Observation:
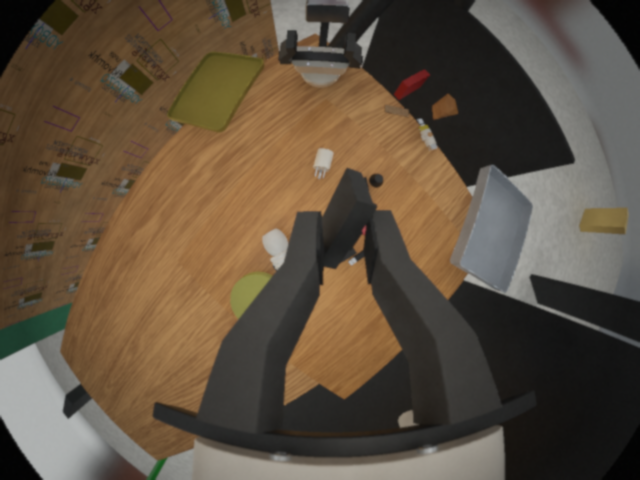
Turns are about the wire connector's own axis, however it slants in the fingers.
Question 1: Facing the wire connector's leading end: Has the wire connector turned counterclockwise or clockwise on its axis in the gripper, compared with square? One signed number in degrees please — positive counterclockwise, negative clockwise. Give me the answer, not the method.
+24
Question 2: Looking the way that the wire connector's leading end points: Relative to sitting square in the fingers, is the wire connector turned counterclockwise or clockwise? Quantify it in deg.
clockwise, 24°
